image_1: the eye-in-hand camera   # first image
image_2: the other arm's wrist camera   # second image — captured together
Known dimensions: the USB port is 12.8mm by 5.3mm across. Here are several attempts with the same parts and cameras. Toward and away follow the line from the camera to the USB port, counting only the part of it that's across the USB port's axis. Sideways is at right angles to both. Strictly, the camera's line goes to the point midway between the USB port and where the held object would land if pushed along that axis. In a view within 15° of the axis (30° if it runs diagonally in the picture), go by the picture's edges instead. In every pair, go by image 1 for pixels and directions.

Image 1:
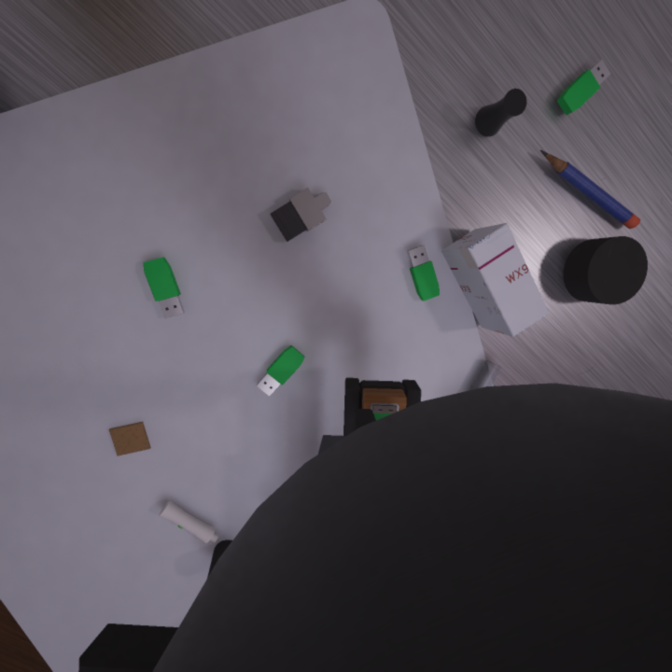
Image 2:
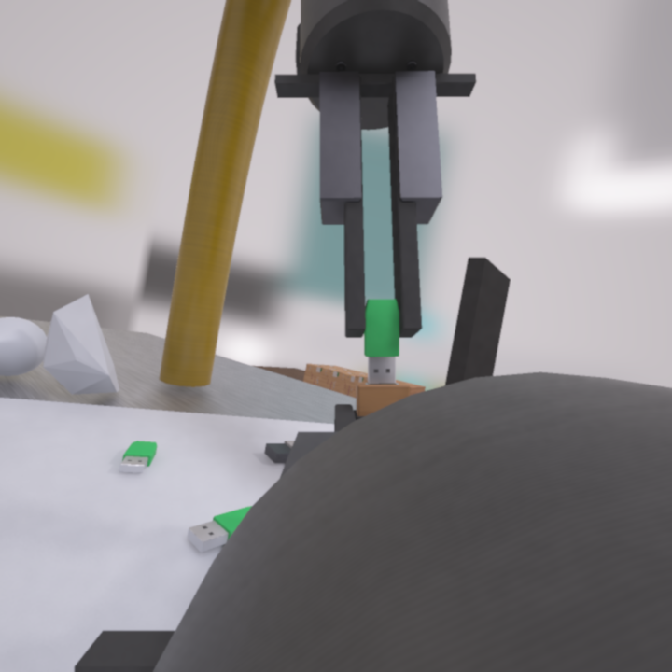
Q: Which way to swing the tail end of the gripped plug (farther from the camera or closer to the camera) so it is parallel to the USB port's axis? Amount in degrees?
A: 2° closer

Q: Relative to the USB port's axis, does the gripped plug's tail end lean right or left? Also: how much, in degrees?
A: 1° left

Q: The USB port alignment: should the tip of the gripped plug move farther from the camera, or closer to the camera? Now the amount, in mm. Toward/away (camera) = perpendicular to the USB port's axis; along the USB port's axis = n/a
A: 0 mm
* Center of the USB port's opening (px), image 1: [384, 409]
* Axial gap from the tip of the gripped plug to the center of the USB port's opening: 0 mm

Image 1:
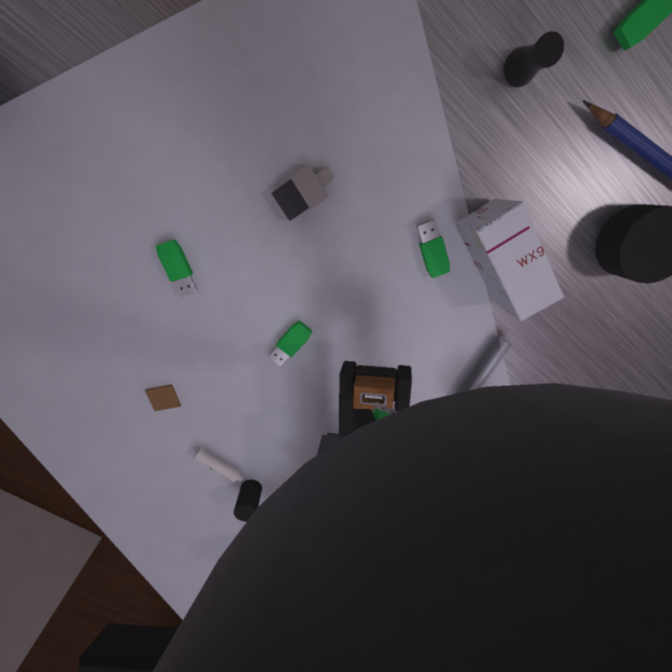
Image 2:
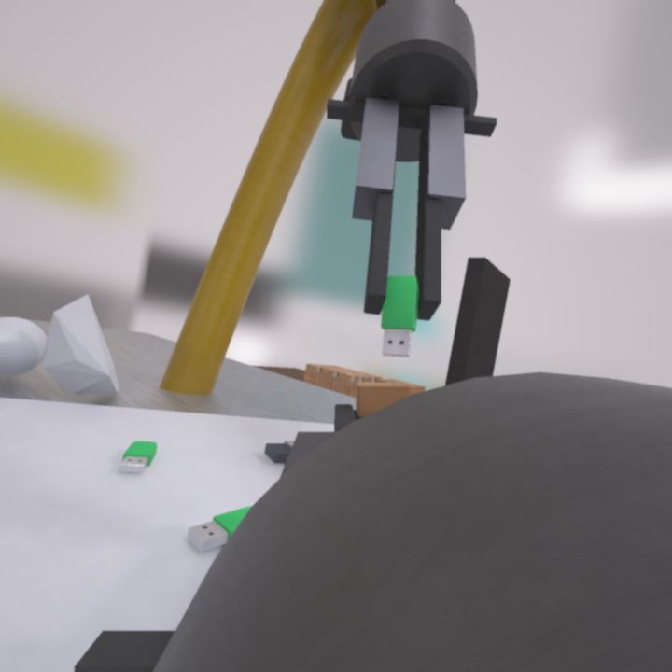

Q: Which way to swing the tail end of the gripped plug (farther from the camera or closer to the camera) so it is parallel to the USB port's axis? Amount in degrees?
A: 10° farther

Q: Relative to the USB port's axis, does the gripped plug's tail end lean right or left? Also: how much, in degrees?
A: 6° right

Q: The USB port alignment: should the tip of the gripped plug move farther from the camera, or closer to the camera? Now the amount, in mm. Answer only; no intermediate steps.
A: 2 mm farther
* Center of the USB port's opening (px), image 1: [373, 399]
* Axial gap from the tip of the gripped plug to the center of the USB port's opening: 12 mm

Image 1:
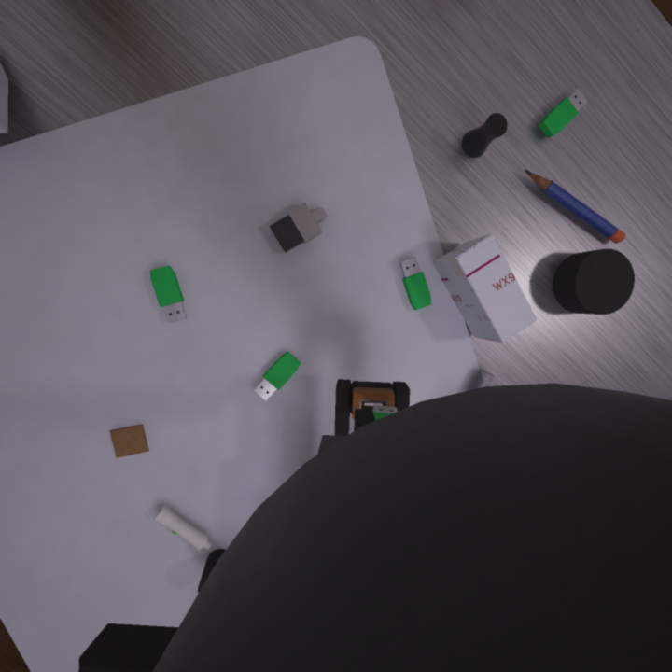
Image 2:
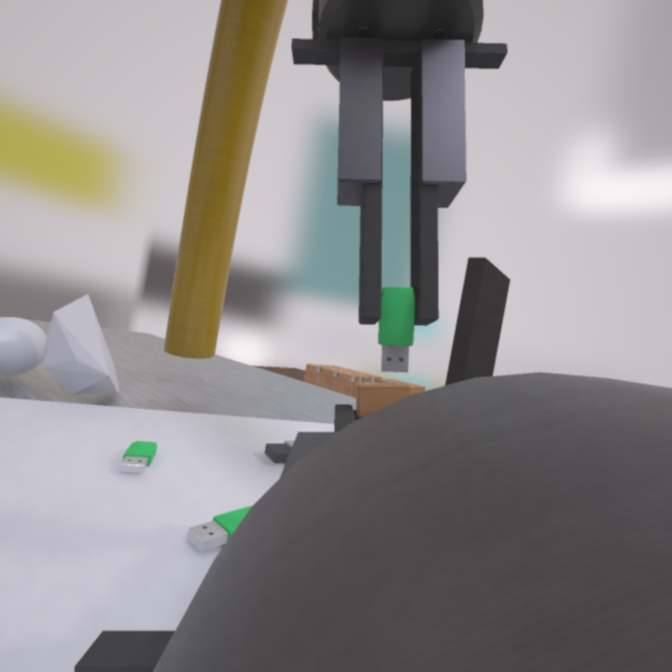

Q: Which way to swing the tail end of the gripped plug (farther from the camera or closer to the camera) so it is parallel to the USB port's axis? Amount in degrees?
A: 7° closer

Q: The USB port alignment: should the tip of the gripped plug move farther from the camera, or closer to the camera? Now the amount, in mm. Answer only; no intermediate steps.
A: 1 mm closer
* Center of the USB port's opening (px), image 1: [373, 406]
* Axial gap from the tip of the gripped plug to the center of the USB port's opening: 6 mm

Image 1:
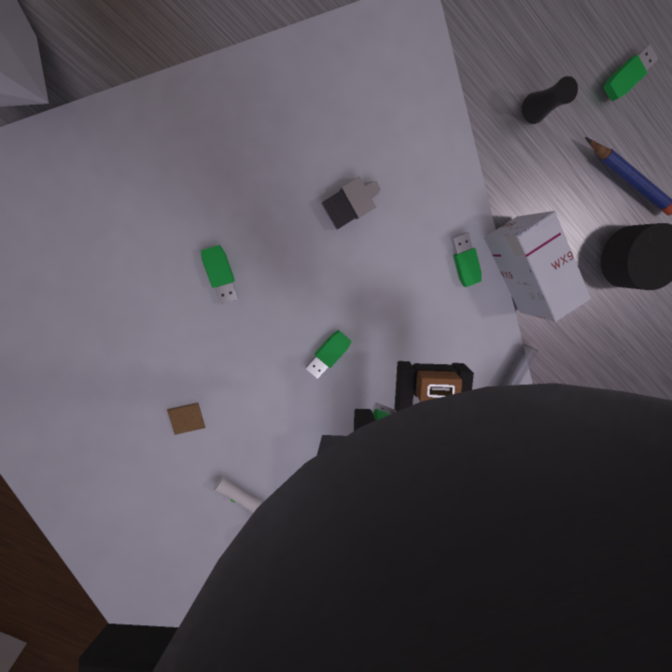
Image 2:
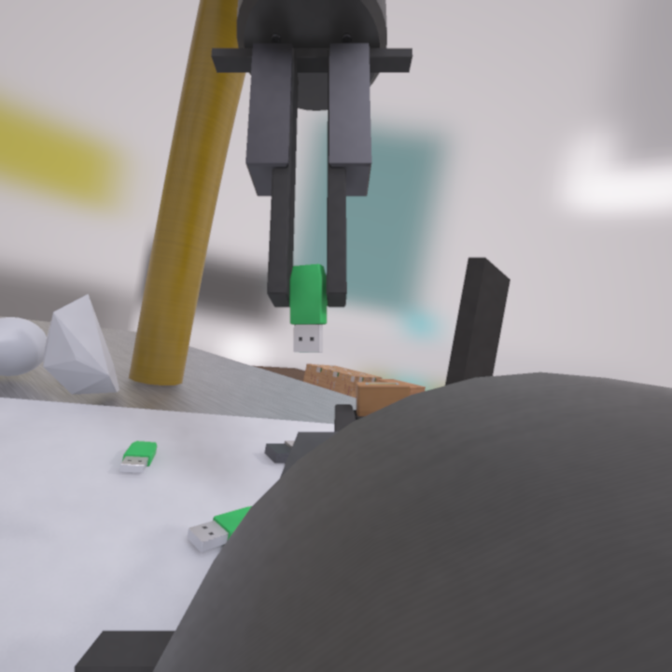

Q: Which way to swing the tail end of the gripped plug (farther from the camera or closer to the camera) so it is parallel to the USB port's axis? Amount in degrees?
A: 0°

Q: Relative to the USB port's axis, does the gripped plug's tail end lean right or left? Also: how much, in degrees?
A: 0°
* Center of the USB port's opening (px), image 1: [441, 391]
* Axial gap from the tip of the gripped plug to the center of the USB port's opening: 14 mm
